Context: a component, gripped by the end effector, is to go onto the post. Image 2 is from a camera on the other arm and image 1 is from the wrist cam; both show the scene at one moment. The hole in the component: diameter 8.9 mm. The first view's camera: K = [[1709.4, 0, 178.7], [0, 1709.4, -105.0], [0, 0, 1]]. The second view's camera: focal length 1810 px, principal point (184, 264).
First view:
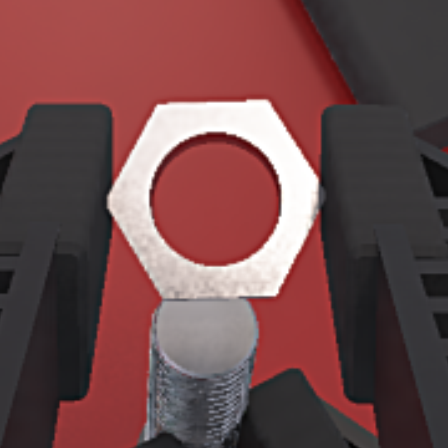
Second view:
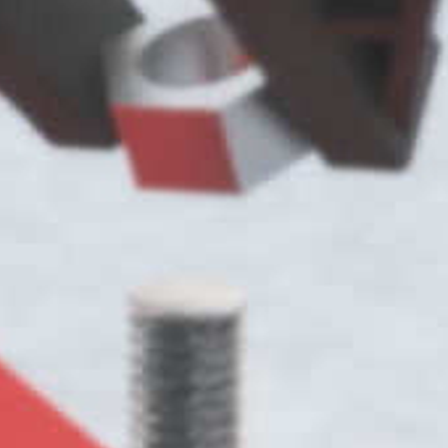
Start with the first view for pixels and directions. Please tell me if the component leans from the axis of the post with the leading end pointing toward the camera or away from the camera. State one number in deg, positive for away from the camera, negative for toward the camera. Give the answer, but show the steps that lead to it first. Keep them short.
If it were straight, the component would be seen about 28° from end-on
It's seen about 4° from end-on
Its rear end leans 28 - 4 = 24° toward the camera, so its leading end points away from the camera
So: 24
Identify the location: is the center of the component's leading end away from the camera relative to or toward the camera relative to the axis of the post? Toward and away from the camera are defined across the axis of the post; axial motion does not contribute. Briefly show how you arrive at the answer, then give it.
The first view: leading end at (215, 206), post at (205, 326)
The second view: leading end at (227, 138), post at (187, 293)
Let g be the gap along the axis, d the offset away from the first view's camera, and s the offset to the right in the first view
s ≈ -0.2 mm
In the first view it looks 8.3 mm out along the axis: 0.4 g + 0.91 d = 8.3
In the second view it looks 10.1 mm out along the axis: 0.95 g + 0.26 d - 0.17 s = 10.1
Solving: g = 9.2 mm, d = 5.1 mm
So: Away
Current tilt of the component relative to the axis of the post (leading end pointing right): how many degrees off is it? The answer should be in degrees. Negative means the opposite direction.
0
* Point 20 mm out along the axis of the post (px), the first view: (220, 196)
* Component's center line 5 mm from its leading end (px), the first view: (215, 200)
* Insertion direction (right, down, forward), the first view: [-0.03, 0.61, 0.79]
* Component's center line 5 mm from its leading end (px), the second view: (211, 73)
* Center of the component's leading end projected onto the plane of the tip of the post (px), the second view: (226, 274)
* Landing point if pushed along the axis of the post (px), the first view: (209, 264)
